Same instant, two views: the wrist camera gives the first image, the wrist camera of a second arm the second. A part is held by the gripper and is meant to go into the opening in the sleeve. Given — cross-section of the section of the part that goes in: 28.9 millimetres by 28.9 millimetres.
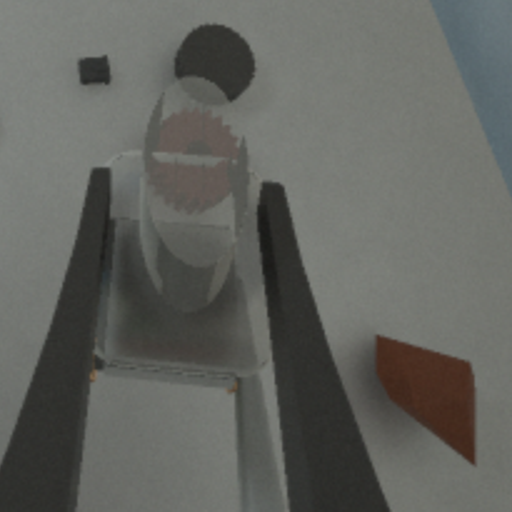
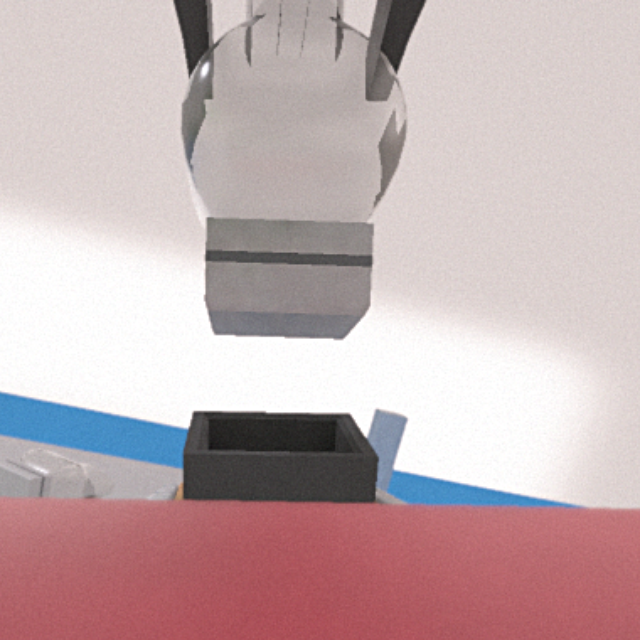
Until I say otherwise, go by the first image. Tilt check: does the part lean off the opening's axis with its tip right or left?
left
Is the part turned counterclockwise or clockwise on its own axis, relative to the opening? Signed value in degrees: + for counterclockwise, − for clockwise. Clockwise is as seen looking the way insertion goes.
-1
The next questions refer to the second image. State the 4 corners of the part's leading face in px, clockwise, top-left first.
[208, 310], [364, 315], [343, 340], [214, 335]
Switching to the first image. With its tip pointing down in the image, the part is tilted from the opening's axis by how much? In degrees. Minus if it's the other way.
+16
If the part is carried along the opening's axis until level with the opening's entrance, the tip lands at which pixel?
[165, 317]
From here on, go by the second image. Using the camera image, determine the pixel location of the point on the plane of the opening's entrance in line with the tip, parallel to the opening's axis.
[277, 437]
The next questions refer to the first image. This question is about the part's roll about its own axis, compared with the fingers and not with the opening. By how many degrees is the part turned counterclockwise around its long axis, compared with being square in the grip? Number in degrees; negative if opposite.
0
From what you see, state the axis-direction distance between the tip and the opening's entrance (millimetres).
22.2 mm
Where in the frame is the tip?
[168, 313]
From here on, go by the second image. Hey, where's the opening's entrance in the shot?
[275, 431]
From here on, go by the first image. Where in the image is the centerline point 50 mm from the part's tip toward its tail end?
[185, 217]
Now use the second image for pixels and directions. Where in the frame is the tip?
[282, 326]
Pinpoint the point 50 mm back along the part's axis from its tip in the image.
[292, 59]
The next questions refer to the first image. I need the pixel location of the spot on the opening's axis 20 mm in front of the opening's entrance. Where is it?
[168, 288]
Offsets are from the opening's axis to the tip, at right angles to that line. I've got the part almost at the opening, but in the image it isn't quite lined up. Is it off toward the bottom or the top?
bottom
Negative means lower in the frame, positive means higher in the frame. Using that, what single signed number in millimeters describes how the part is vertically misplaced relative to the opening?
-5.5 mm
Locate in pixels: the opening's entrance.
[165, 294]
